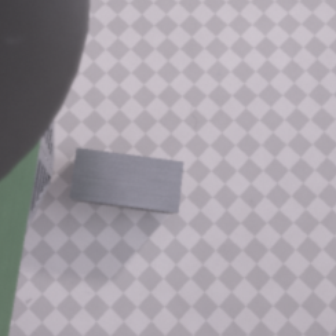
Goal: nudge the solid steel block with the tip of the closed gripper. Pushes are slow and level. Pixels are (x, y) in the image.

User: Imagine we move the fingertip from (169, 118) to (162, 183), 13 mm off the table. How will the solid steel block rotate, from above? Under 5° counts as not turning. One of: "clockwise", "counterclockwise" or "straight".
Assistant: clockwise
